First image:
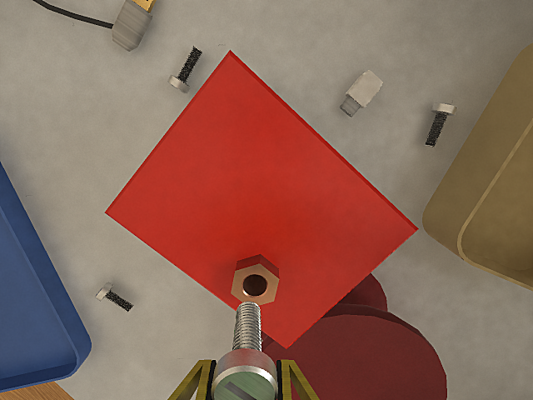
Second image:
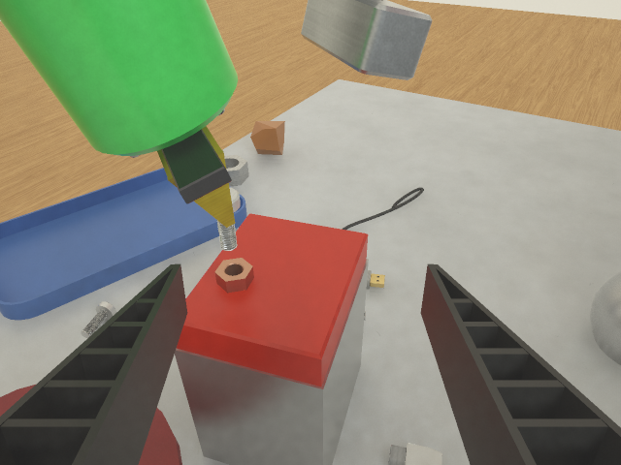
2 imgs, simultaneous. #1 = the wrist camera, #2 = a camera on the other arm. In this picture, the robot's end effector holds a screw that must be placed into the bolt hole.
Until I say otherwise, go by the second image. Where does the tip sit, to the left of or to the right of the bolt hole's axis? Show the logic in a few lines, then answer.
Tip at (229, 246), bolt hole at (233, 269)
Gap along the axis ≈ 13.7 mm
Pushed straight in, it lands at (232, 267)
Its miss has a component of 1.5 px left
Scale that way ≈ 2.03 px/mm
Offset = 1.5 / 2.03 = 0.7 mm
Answer: left
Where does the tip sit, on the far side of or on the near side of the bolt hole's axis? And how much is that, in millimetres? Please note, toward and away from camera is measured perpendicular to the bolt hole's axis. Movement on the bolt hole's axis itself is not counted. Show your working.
The second image: tip at (229, 246), bolt hole at (233, 269)
The first image: tip at (248, 311), bolt hole at (254, 286)
Let g be the gap along the axis, d the offset away from the second image's camera, and s the offset to the right in the second image
s ≈ -0.7 mm
In the second image it looks 11.3 mm out along the axis: 0.76 g + 0.64 d = 11.3
In the first image it looks -1.4 mm across the axis (right is positive): -0.99 d + 0.11 s = -1.4
Solving: g = 13.7 mm, d = 1.3 mm
Answer: far side, 1.3 mm
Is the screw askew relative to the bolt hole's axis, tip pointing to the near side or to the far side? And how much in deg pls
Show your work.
Tip at (229, 246)
10 mm back along its center line: (226, 229)
If it were straight, that would be at (226, 229)
The difference has a component of 0.4 px to the near side
At about 1.23 px/mm, that's 0.4 / 1.23 = 0.3 mm
Its rear end leans asin(0.3 / 10) = 2° that way, so its tip points to the far side
Answer: far side, 2°
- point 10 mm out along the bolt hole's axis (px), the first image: (253, 302)
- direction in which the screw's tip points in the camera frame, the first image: [-0.03, -0.26, 0.96]
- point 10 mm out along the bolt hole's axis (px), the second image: (231, 253)
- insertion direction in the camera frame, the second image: [0.02, 0.80, 0.59]
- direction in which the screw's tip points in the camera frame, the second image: [0.01, 0.78, 0.62]
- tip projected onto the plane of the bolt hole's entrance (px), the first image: (251, 287)
